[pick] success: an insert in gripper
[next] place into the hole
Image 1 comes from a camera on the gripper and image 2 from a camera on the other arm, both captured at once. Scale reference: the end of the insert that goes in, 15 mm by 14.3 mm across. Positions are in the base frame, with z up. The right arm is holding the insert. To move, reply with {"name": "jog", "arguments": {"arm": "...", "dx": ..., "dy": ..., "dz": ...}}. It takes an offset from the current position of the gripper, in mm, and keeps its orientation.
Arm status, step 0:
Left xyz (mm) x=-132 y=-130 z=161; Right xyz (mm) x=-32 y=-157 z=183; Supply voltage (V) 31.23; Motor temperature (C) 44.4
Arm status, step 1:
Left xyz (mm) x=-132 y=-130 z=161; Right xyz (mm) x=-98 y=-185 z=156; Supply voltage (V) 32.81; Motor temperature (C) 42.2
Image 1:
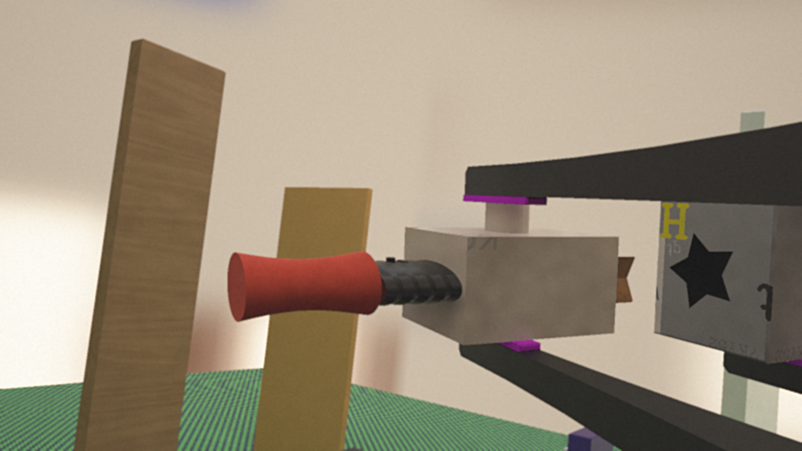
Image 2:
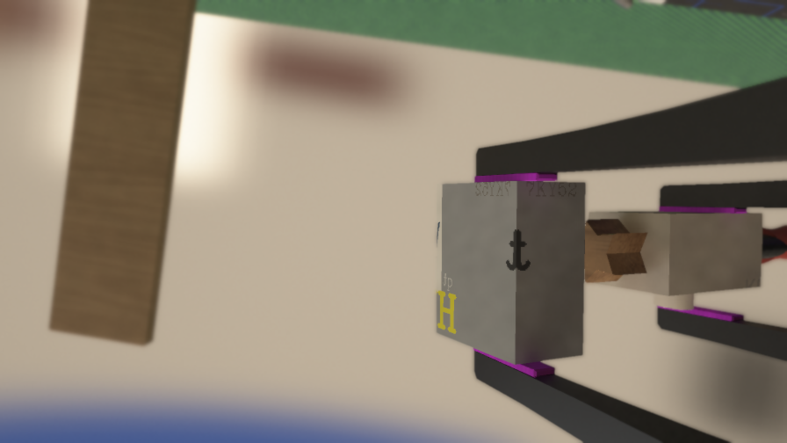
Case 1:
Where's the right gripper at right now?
x=-98 y=-185 z=156
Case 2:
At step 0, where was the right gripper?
x=-32 y=-157 z=183
